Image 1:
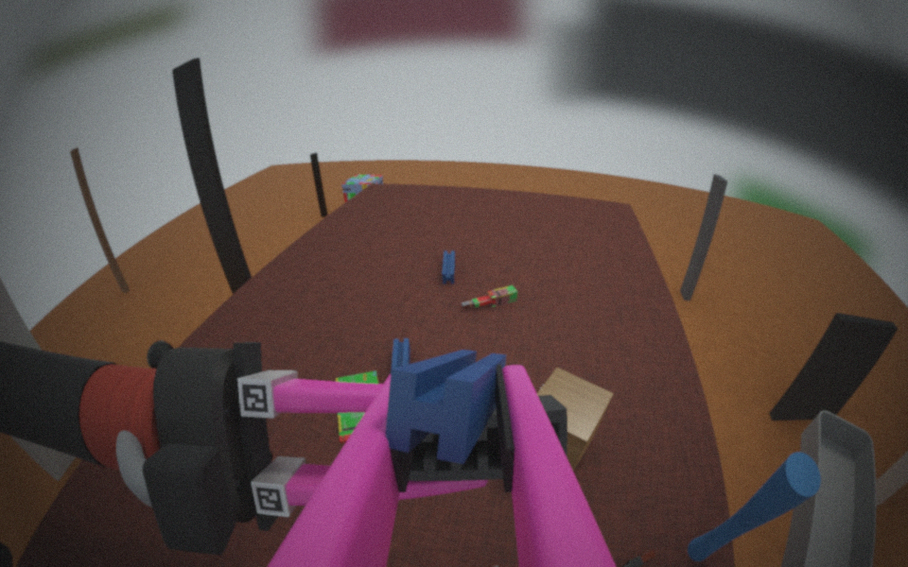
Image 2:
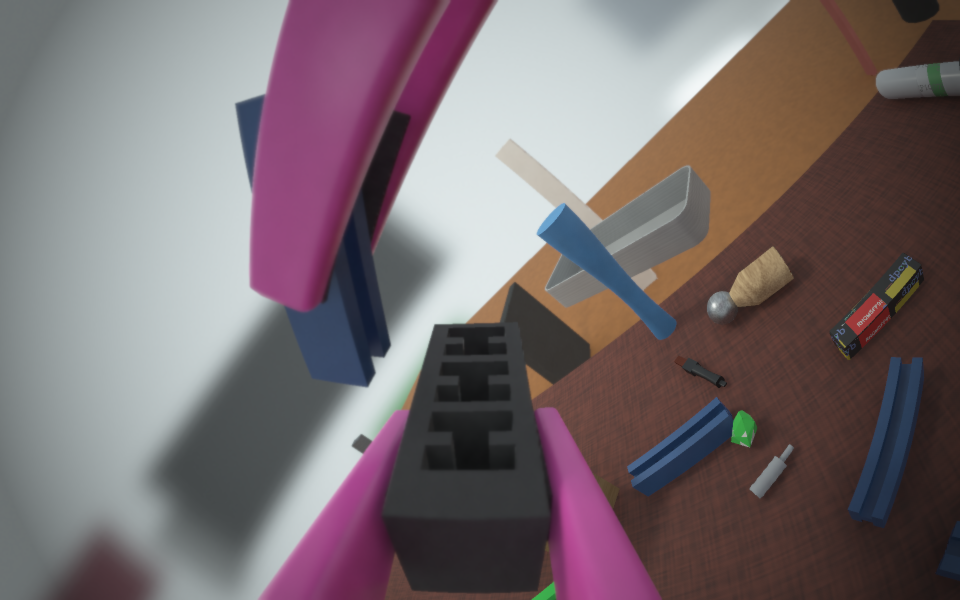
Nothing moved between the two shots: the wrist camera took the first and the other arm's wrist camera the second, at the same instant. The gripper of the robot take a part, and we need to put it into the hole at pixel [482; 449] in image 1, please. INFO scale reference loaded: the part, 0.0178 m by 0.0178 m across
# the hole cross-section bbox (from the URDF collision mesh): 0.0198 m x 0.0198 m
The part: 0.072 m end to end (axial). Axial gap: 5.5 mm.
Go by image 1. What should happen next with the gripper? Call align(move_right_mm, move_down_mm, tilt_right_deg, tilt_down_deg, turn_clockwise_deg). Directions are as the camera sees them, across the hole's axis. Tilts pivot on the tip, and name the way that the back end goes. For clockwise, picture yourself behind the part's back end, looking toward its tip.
align(0.6, 34.3, 10, 0, -9)

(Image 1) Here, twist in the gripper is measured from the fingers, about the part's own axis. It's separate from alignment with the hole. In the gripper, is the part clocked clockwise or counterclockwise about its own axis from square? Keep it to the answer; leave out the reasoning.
clockwise
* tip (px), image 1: (481, 374)
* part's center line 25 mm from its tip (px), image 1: (470, 383)
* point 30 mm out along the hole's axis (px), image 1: (484, 476)
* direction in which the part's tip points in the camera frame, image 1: [0.22, 0.12, 0.97]
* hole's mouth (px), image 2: (473, 380)
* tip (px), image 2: (352, 361)
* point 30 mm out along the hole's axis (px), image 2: (468, 275)
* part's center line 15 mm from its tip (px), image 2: (338, 318)
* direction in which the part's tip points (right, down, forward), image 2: [0.03, 0.85, 0.53]
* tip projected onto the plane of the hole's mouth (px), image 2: (355, 377)
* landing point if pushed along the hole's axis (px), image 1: (481, 372)

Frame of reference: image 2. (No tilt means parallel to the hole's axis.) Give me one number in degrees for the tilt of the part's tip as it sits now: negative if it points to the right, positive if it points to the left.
-3°

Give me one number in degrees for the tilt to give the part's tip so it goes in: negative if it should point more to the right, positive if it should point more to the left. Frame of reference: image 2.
+3°
